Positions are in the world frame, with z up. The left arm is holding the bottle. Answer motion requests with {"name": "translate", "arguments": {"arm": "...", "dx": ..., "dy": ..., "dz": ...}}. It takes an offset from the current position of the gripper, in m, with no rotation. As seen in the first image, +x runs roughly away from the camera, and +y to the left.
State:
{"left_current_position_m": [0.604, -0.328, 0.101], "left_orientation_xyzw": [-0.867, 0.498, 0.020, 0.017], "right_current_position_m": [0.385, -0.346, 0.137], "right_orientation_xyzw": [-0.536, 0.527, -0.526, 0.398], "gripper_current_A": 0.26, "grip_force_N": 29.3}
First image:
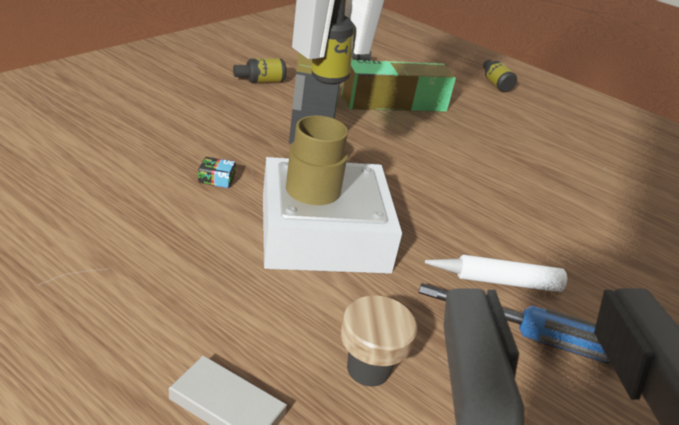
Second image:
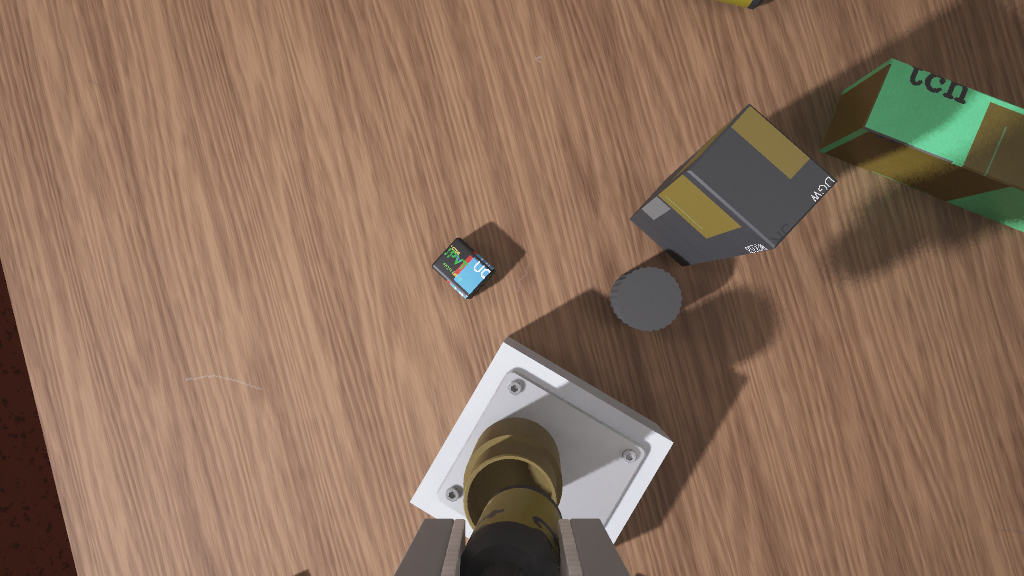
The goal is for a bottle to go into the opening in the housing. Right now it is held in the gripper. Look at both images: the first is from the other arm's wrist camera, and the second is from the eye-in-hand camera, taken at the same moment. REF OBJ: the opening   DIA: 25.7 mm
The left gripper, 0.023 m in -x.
{"name": "translate", "arguments": {"arm": "left", "dx": -0.023, "dy": 0.000, "dz": 0.000}}

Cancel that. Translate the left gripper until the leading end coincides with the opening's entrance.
{"name": "translate", "arguments": {"arm": "left", "dx": -0.007, "dy": 0.002, "dz": -0.026}}
